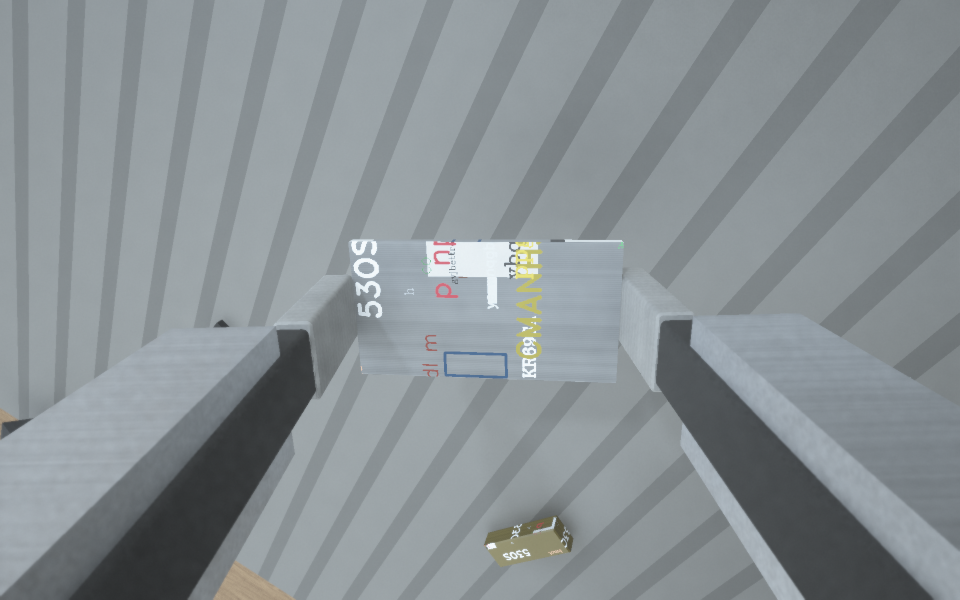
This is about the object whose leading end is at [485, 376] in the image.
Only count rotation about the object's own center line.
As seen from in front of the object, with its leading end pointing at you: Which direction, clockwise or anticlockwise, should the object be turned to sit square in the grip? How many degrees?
7.7° clockwise

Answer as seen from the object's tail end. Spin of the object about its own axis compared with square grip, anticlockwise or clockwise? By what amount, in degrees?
7.7° clockwise
